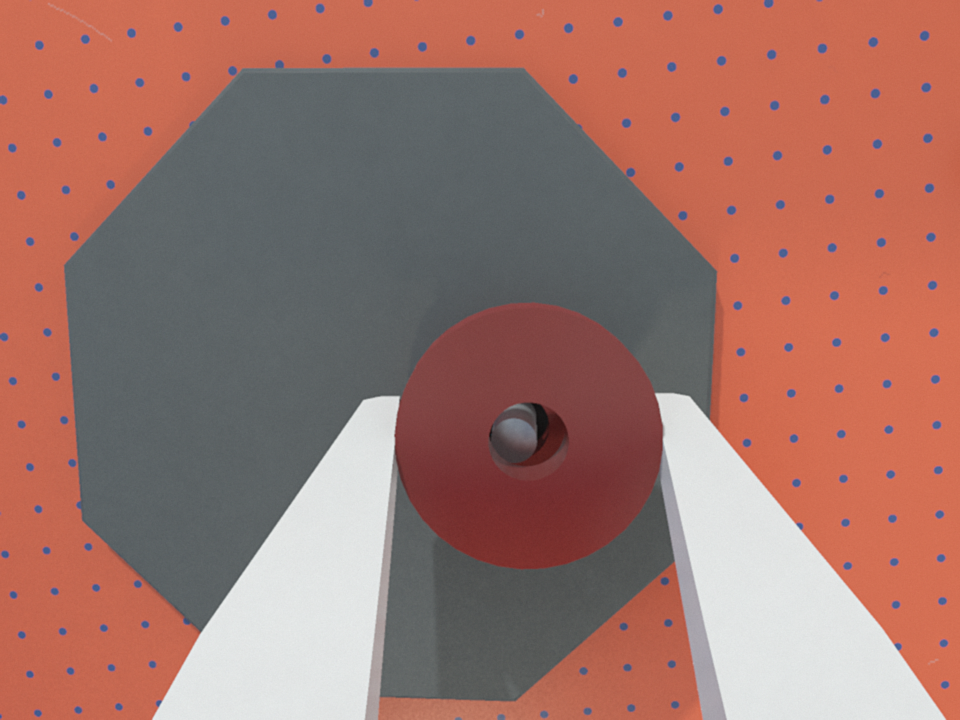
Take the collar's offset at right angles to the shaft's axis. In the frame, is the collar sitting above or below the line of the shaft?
Above

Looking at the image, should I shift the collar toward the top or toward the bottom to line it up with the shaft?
Shift it toward the bottom of the image.

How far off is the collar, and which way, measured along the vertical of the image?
3 mm toward the top

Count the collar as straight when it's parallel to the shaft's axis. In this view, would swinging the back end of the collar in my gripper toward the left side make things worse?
No

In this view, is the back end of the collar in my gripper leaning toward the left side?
No

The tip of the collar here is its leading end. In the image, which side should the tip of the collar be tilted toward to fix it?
Right

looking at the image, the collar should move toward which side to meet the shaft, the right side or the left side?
the left side

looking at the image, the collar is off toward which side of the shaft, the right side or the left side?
the right side

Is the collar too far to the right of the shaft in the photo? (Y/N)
Y
